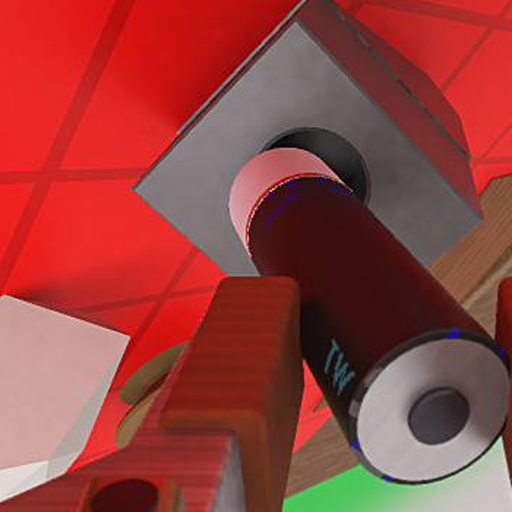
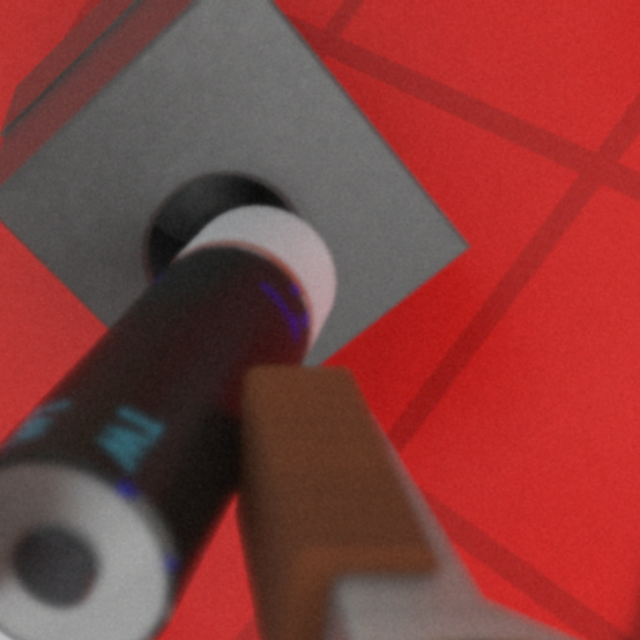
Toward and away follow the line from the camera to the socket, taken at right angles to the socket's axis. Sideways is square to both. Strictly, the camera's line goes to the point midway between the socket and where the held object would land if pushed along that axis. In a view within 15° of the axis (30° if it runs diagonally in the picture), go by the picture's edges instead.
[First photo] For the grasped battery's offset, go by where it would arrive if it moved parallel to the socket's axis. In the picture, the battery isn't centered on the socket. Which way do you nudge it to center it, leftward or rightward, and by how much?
Rightward, 3.5 mm

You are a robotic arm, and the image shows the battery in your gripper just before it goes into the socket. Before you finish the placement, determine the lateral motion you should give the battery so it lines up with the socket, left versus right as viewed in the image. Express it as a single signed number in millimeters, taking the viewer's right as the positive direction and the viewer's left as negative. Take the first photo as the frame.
+3.5 mm

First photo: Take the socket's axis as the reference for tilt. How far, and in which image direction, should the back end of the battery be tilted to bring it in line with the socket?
19.0° to the left

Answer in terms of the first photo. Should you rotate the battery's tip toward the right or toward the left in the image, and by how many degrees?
Toward the right, 19.0°
